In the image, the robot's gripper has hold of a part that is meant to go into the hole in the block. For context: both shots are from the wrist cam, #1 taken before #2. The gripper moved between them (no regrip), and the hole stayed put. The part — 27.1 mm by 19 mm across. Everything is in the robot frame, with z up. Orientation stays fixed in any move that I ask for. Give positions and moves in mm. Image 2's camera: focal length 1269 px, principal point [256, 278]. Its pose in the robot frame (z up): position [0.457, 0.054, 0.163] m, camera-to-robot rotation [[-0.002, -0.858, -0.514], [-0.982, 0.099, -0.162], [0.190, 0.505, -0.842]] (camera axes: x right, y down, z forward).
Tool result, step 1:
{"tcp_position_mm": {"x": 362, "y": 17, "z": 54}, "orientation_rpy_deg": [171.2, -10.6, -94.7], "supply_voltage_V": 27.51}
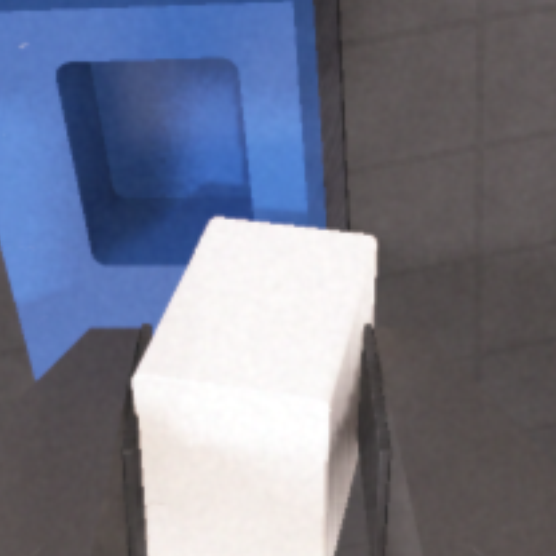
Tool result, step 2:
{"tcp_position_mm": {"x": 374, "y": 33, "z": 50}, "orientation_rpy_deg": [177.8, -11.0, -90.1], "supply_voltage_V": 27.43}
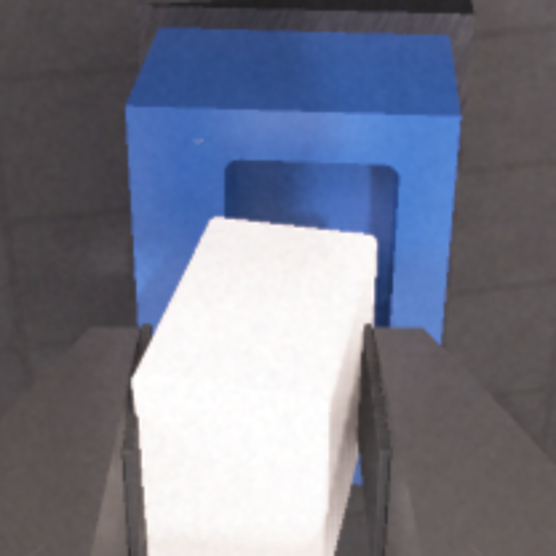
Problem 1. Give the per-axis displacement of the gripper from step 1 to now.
{"x": 12, "y": 16, "z": -4}

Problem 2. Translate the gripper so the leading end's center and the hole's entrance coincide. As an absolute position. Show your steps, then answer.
Now at {"x": 374, "y": 33, "z": 50}
Move by {"x": 2, "y": -4, "z": -9}
x: 374 + 2 = 376
y: 33 - 4 = 29
z: 50 - 9 = 41
=> {"x": 376, "y": 29, "z": 41}

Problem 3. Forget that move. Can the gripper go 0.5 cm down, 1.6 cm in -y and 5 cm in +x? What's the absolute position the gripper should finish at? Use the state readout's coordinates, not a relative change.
{"x": 424, "y": 17, "z": 45}
